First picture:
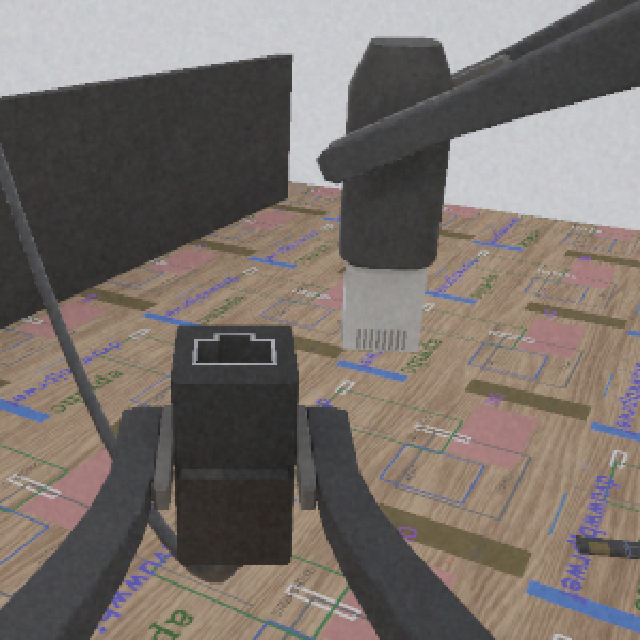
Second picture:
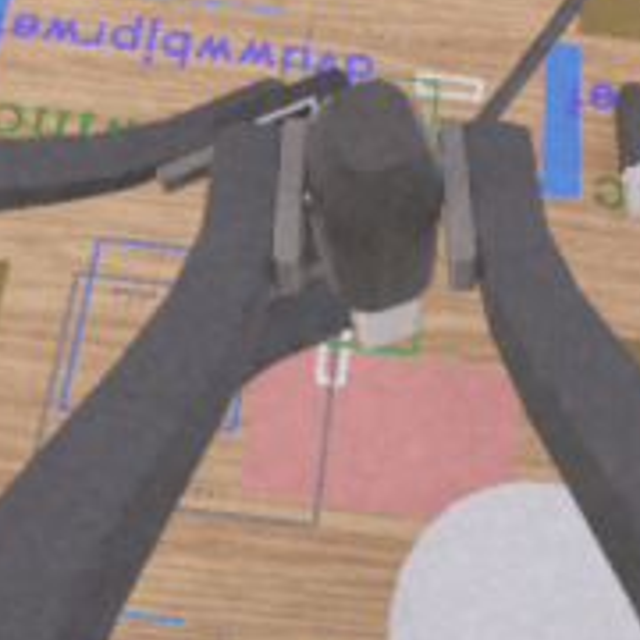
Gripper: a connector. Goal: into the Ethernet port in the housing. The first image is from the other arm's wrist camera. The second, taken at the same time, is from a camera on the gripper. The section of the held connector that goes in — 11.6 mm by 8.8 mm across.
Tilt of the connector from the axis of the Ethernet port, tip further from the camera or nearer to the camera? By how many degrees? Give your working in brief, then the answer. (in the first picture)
If it were straight, the connector would be seen about 62° from end-on
It's seen about 62° from end-on
Its rear end leans 62 - 62 = 0°
Answer: 0 degrees
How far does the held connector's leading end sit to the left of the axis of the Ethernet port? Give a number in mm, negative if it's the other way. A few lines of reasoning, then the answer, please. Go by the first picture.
Tip at (378, 341), Ethernet port at (234, 352)
Gap along the axis ≈ 2.3 mm
Pushed straight in, it lands at (377, 354)
Its miss has a component of 142.6 px to the right
Scale that way ≈ 6.27 px/mm
Offset = 142.6 / 6.27 = 22.7 mm
Answer: -22.7
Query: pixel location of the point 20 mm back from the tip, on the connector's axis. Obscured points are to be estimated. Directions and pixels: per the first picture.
(389, 222)
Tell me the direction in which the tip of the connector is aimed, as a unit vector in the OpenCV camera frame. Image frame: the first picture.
[0.00, 0.89, 0.46]
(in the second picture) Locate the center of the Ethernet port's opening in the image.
(304, 149)
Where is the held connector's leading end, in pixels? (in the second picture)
(374, 298)
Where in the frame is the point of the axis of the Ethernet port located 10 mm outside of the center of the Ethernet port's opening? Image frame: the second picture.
(301, 114)
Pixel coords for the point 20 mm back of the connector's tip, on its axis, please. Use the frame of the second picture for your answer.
(373, 233)
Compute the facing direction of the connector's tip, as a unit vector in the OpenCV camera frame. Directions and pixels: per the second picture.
[0.01, 0.54, 0.84]
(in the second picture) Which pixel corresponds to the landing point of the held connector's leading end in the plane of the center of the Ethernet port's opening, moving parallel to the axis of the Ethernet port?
(374, 304)
